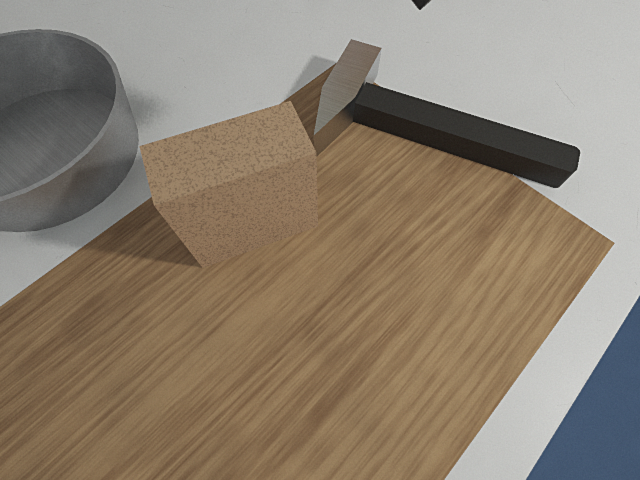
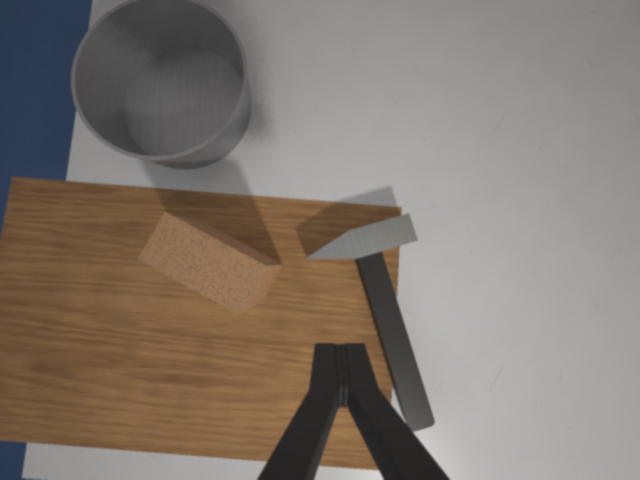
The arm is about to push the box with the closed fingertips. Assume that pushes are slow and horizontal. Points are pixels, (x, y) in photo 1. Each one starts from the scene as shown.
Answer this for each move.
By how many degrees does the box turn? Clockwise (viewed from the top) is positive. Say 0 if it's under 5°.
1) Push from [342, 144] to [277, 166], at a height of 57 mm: 0
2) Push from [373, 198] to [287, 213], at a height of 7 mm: 0
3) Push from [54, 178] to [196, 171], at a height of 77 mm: -10
